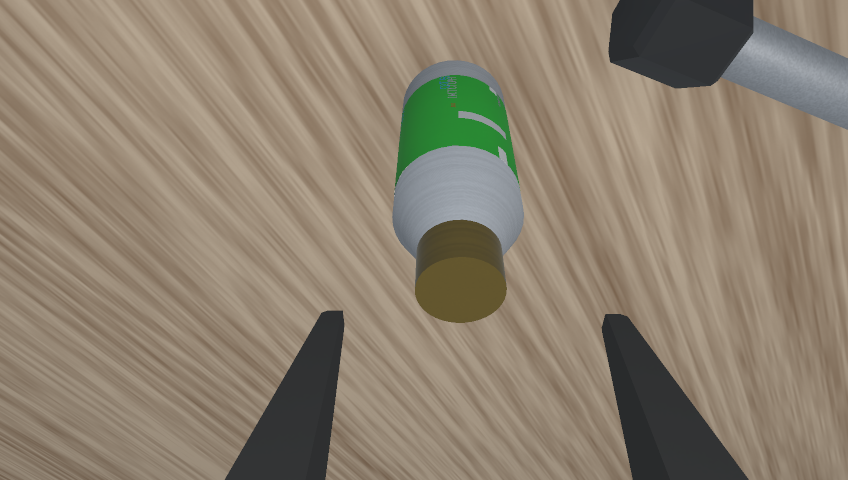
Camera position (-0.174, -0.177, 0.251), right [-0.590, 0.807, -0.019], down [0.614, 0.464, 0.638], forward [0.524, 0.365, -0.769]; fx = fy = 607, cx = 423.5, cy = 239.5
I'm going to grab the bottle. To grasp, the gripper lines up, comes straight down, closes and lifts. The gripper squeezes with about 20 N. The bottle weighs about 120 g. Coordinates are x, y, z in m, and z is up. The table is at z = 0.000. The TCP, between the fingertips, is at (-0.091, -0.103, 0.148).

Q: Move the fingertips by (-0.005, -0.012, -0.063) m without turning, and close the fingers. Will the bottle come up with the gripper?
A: No

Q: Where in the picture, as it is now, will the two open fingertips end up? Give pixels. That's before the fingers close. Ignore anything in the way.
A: (342, 144) and (545, 146)

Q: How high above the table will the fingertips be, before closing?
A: 0.084 m

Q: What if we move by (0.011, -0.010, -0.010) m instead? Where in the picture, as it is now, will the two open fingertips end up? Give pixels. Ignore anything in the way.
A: (295, 295) and (538, 298)

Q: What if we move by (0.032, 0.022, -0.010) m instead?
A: (354, 382) and (567, 385)

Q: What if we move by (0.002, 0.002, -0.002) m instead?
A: (346, 318) and (600, 321)

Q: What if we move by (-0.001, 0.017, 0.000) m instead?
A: (400, 343) and (651, 347)

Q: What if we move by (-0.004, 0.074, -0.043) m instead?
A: (550, 308) and (738, 311)

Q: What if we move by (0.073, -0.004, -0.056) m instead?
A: (253, 309) and (422, 312)

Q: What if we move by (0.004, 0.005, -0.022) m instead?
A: (359, 275) and (587, 277)

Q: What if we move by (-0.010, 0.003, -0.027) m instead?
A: (383, 228) and (617, 231)
